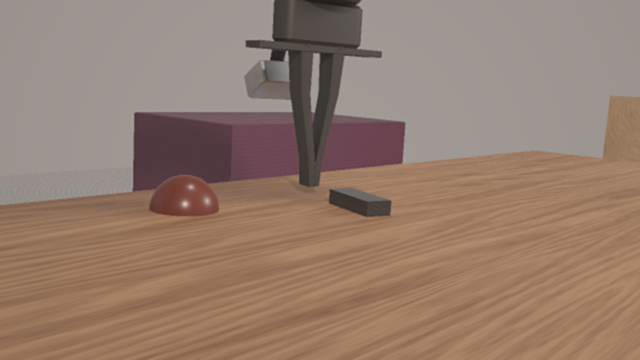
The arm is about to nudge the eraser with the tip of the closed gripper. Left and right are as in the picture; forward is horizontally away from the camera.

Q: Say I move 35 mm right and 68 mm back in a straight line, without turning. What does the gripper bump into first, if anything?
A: The eraser
